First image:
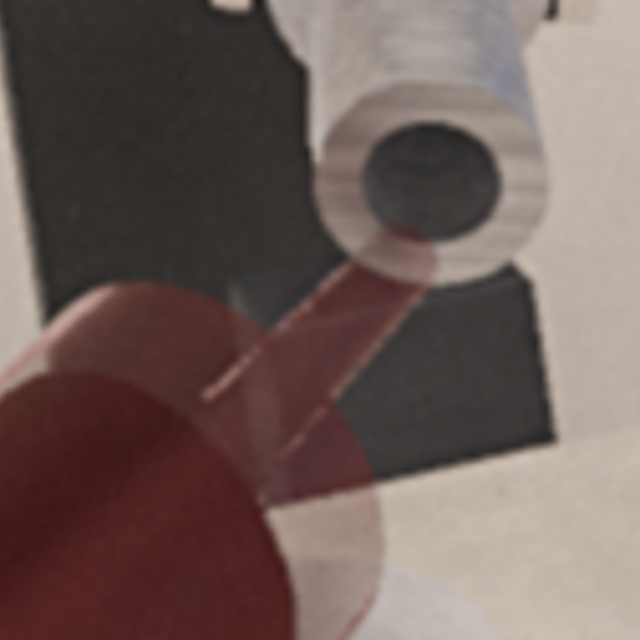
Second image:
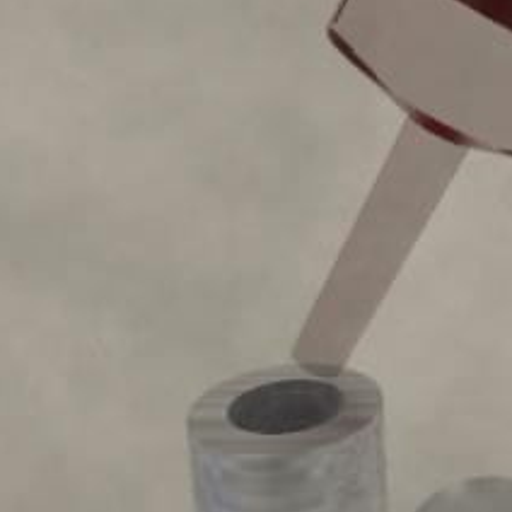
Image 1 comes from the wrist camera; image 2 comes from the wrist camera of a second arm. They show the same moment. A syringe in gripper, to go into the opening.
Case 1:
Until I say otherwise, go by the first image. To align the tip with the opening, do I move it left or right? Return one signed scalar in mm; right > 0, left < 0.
1.9
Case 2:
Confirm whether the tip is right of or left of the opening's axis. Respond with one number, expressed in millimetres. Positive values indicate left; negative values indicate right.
1.9
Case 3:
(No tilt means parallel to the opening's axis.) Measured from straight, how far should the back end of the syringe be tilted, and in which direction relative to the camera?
5°, away from the camera
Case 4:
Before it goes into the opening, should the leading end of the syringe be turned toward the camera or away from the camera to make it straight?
toward
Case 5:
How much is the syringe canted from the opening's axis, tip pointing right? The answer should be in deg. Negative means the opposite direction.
28
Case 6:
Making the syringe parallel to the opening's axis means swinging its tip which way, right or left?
Left
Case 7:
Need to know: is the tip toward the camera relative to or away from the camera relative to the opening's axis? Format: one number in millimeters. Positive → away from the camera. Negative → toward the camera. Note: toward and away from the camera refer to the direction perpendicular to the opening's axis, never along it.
3.9
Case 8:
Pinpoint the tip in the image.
[407, 255]
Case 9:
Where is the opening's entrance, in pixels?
[431, 183]
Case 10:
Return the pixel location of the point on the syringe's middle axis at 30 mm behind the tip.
[141, 534]
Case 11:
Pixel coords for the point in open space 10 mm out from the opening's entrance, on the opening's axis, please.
[442, 279]
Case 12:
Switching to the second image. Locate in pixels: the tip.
[315, 361]
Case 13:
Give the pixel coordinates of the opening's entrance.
[286, 405]
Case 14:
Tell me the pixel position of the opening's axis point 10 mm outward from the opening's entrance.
[278, 278]
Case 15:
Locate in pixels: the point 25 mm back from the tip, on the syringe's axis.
[464, 83]
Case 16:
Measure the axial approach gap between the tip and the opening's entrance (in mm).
1.6 mm
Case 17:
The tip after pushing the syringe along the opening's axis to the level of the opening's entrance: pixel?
[316, 380]
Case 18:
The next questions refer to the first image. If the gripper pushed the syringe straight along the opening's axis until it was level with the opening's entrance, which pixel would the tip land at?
[406, 240]
